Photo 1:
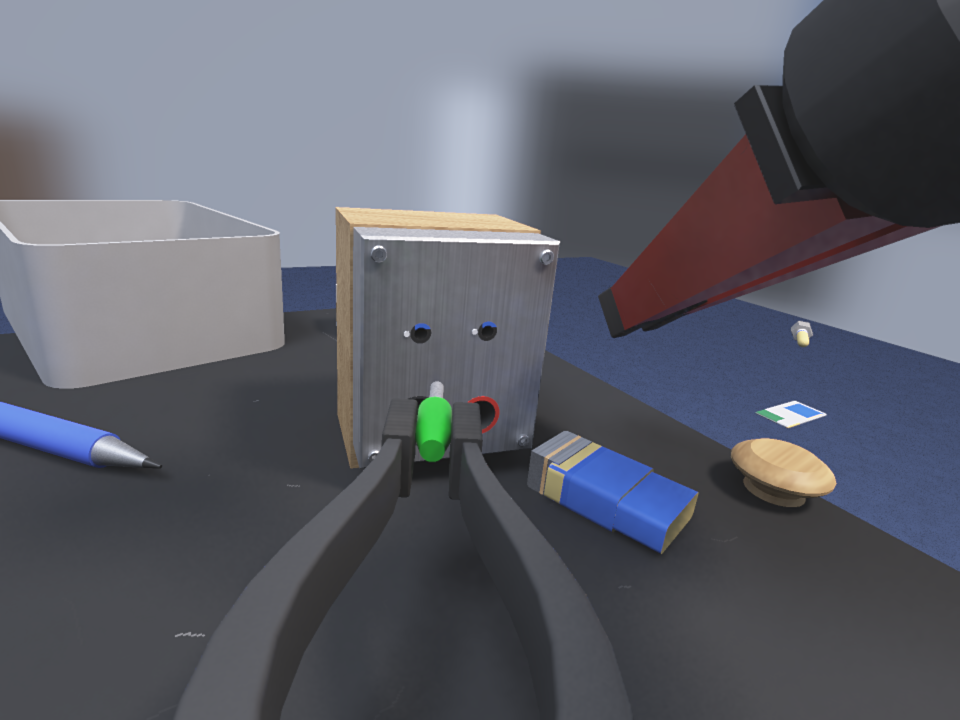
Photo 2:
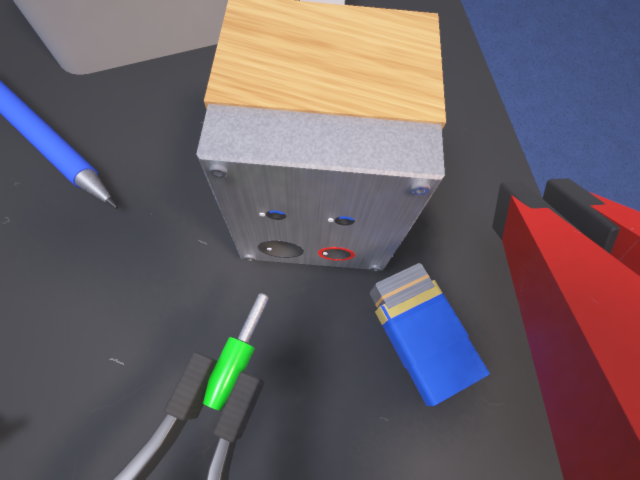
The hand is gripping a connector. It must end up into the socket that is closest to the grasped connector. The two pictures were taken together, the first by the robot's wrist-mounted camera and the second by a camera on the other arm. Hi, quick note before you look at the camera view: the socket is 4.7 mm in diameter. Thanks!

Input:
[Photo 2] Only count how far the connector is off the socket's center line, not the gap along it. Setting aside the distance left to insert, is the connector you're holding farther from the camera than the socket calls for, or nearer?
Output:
Farther
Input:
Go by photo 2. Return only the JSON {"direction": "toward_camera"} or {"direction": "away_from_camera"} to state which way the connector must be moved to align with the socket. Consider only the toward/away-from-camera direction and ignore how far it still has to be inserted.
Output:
{"direction": "toward_camera"}
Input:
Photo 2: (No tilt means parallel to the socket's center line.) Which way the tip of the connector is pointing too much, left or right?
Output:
It points too much to the right.
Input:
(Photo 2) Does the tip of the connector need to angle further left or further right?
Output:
Further left
